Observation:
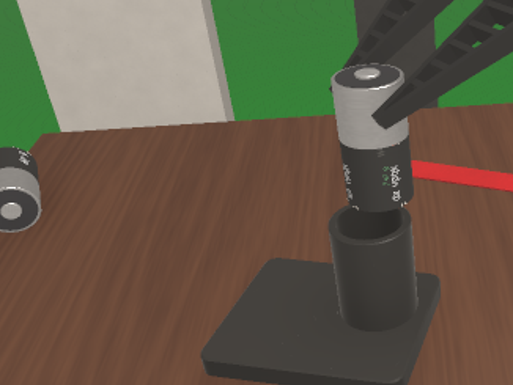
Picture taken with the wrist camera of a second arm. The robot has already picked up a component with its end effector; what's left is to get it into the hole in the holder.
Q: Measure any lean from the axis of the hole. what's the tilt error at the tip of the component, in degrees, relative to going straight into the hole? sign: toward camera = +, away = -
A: +2°
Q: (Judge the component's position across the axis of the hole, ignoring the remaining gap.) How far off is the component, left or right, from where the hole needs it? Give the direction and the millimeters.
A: 5.3 mm right
